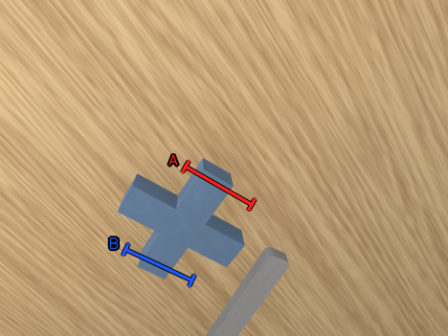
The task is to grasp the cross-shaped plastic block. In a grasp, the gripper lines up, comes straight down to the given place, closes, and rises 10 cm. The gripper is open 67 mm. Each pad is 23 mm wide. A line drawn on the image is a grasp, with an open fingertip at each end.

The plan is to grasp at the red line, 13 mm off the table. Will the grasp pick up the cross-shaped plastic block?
Yes.
